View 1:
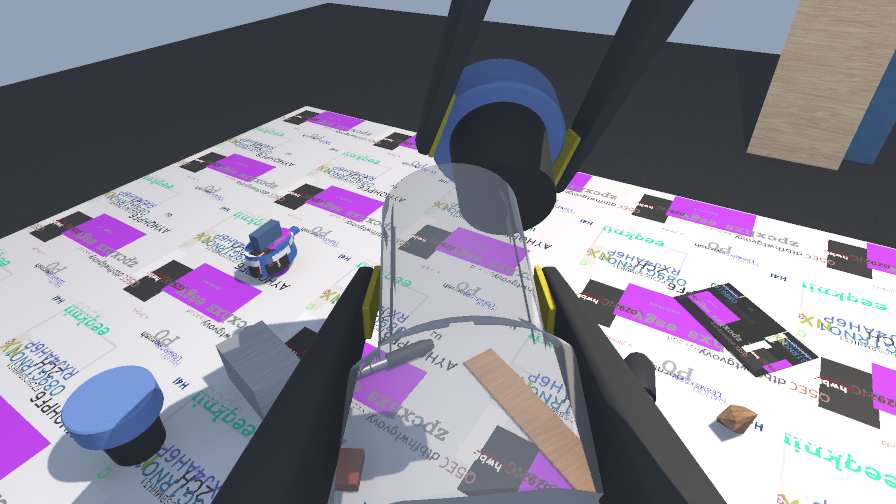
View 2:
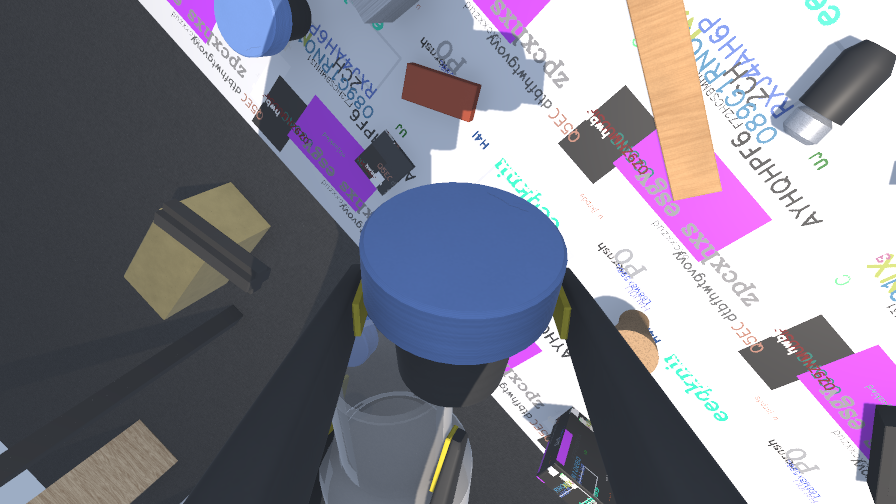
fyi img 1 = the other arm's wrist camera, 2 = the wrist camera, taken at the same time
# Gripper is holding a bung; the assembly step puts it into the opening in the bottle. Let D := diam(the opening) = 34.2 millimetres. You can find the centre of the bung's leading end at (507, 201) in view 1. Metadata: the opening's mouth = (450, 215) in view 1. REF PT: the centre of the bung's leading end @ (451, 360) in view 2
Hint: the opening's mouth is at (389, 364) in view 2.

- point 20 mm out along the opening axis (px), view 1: (445, 170)
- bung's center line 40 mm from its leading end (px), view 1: (495, 125)
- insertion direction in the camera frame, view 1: [0.06, 0.76, -0.65]
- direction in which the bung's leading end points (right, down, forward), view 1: [0.03, 0.75, -0.66]
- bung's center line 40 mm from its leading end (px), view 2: (462, 254)
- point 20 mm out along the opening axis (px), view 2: (385, 320)
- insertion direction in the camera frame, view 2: [-0.03, 0.75, 0.66]
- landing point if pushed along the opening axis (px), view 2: (450, 377)
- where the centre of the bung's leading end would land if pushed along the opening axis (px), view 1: (511, 221)
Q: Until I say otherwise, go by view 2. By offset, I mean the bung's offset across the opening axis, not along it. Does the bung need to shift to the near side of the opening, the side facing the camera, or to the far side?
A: far
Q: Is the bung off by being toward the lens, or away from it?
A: Toward the lens, 5.2 mm.
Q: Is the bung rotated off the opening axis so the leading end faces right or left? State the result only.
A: left
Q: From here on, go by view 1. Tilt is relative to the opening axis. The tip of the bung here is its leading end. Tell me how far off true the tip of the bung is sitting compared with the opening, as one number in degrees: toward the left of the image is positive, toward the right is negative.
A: 1.6°
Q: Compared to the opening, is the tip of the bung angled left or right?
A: Left.
